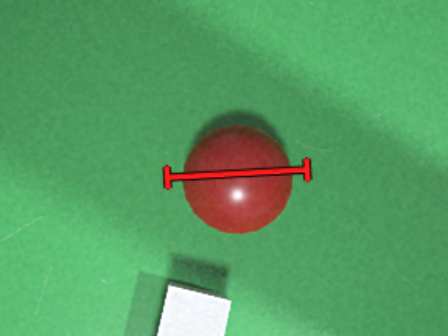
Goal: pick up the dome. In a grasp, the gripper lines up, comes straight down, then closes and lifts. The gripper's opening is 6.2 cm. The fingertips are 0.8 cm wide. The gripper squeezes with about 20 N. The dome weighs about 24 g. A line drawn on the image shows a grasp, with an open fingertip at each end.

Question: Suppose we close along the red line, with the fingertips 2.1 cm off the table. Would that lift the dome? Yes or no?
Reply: No
